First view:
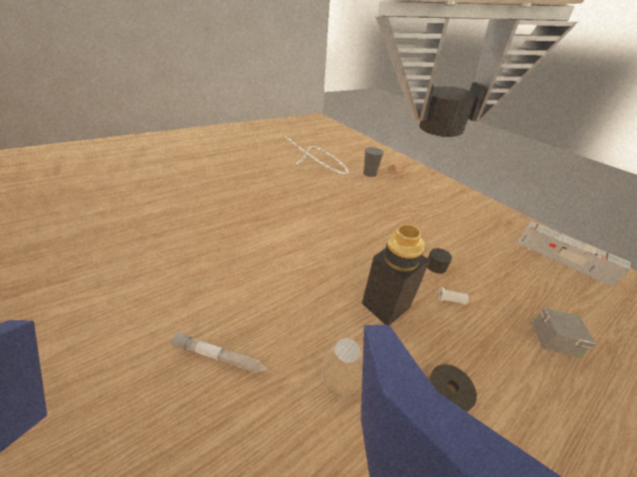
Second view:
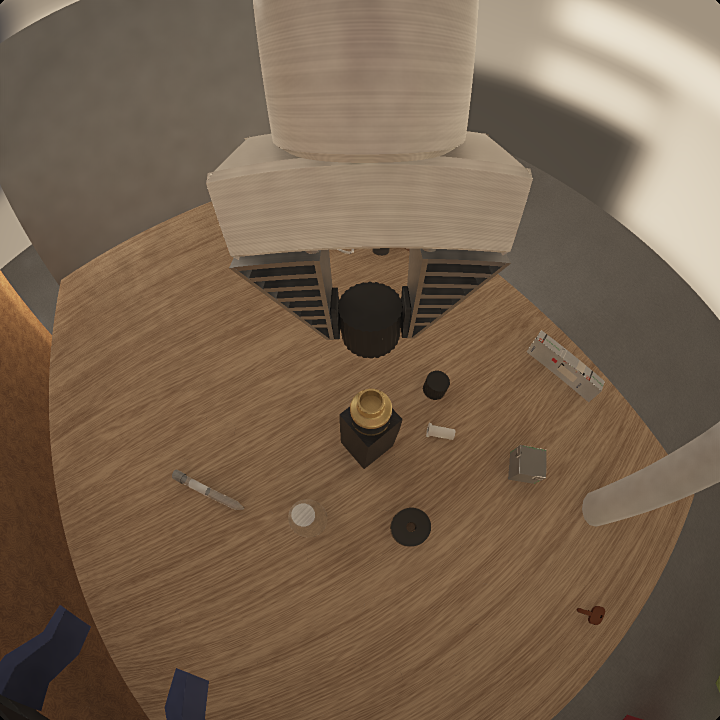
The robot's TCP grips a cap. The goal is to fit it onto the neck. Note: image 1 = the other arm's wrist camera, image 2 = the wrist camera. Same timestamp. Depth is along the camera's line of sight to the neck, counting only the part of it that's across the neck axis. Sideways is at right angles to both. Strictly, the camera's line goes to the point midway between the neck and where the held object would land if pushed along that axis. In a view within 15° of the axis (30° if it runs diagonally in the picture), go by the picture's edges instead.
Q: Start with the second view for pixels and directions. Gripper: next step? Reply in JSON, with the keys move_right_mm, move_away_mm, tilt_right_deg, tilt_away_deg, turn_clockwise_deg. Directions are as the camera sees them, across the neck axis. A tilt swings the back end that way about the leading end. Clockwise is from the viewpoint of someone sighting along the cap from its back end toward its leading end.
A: {"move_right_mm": 0.5, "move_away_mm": 5.6, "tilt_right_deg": 1, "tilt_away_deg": 1, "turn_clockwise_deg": 0}
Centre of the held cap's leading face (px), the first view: (441, 128)
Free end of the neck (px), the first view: (409, 231)
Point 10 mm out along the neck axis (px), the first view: (411, 222)
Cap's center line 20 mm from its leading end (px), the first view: (451, 93)
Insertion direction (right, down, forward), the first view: [-0.02, 0.75, 0.66]
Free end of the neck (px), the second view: (371, 400)
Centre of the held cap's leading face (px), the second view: (370, 333)
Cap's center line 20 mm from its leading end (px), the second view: (370, 305)
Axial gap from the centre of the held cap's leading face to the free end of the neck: 89.8 mm
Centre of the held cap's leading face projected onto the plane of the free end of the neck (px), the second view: (370, 408)
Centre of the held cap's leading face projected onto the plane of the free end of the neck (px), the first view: (410, 235)

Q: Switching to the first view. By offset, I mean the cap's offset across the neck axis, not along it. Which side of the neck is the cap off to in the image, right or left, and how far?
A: Right, 1.7 mm

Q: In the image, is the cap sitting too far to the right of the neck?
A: Yes
